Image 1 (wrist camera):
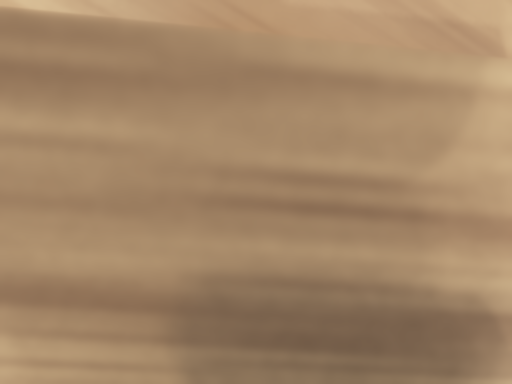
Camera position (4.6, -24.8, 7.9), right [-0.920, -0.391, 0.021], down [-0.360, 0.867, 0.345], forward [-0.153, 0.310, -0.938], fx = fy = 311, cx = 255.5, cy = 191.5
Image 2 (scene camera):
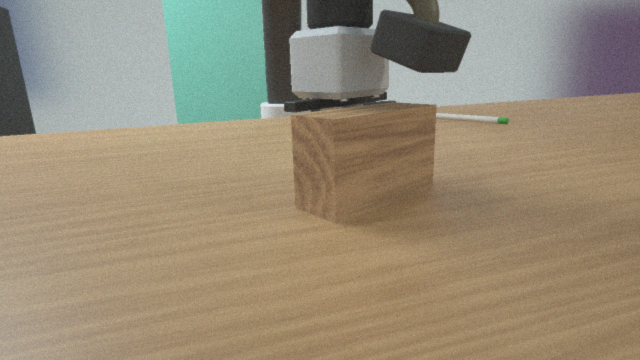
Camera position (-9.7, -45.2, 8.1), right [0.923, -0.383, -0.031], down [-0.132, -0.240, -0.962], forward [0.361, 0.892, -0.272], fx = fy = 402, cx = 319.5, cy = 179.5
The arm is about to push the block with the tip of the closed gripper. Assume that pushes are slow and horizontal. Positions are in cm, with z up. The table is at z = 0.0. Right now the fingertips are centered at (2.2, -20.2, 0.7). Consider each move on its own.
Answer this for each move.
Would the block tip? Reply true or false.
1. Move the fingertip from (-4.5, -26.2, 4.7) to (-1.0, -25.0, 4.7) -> false
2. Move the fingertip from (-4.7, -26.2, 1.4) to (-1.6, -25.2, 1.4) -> false
